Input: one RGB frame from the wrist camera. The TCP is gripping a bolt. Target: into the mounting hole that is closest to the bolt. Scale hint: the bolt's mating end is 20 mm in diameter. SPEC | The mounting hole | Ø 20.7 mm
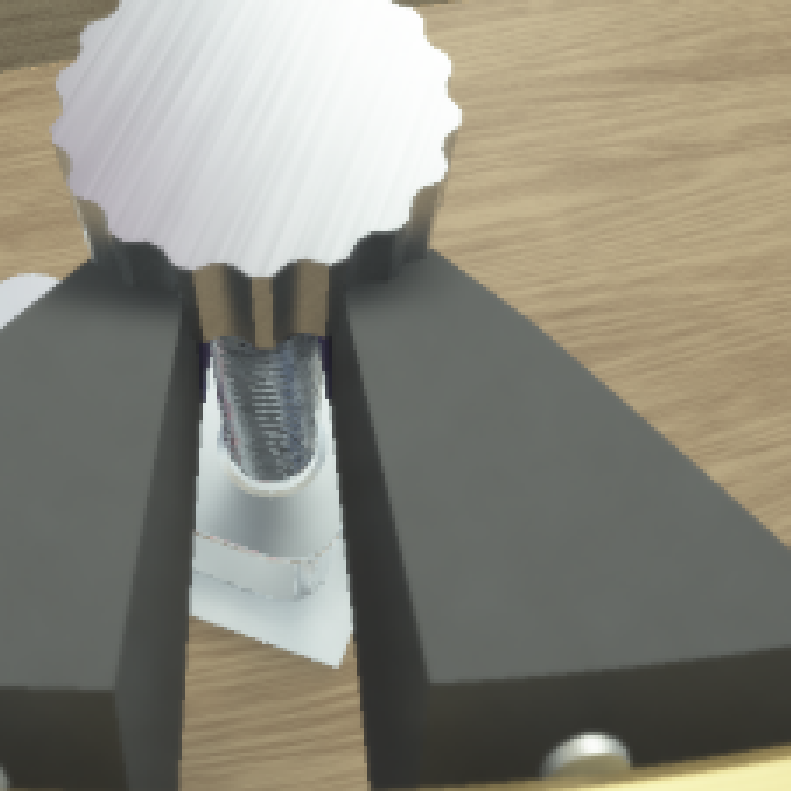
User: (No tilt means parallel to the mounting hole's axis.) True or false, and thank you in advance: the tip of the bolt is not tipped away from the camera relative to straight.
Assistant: True
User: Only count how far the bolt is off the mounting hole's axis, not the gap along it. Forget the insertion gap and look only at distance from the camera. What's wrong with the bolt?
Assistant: Too close to the camera.
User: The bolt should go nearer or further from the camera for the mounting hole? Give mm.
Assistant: Further, 2 mm.
